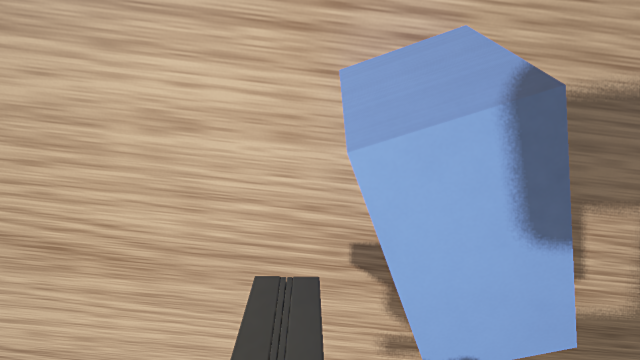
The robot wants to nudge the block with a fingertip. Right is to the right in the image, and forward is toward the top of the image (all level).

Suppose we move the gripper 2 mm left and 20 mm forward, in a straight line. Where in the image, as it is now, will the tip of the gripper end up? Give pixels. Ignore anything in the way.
(274, 229)

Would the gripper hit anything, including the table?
No

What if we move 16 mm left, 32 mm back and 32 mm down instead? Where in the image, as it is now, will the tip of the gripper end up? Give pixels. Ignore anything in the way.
(255, 285)
